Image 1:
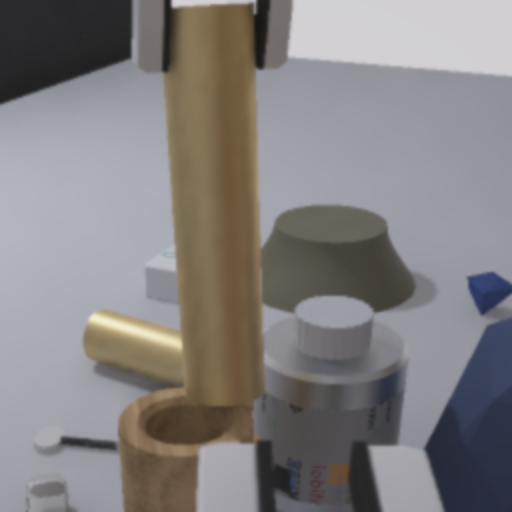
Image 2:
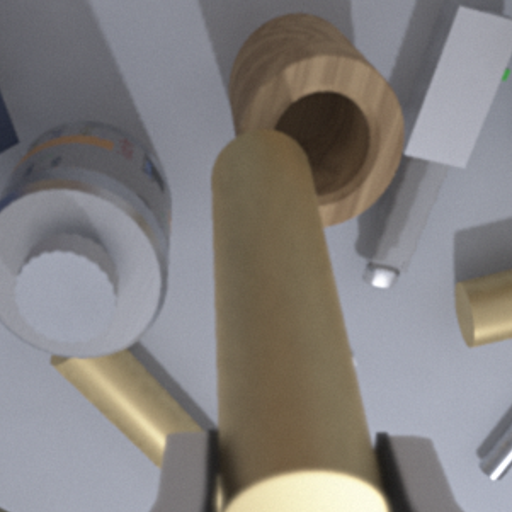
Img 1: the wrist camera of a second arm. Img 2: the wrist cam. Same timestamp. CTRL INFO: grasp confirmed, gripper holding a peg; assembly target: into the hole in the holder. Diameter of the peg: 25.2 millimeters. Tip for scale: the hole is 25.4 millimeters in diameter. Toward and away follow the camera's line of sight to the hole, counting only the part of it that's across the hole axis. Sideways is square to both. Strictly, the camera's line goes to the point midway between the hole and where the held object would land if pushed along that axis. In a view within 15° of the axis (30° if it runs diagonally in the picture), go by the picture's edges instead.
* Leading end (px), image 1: (224, 391)
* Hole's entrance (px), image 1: (185, 419)
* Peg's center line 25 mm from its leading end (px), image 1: (221, 313)
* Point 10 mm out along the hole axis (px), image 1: (185, 390)
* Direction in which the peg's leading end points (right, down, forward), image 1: [0.05, 0.90, 0.43]
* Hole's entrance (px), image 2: (321, 148)
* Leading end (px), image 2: (260, 179)
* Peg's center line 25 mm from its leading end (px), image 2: (267, 232)
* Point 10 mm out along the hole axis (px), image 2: (327, 160)
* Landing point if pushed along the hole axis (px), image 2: (259, 175)
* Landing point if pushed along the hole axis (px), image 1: (224, 400)
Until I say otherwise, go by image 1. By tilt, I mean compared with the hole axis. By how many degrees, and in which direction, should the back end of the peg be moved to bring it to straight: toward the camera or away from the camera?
8°, toward the camera
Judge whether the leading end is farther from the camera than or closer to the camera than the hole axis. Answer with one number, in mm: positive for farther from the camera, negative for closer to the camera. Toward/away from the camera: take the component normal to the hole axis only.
11
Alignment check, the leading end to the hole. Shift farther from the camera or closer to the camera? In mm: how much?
11 mm closer
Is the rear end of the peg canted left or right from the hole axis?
Left
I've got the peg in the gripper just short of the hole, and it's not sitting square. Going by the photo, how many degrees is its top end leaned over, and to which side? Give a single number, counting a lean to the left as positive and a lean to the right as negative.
3°
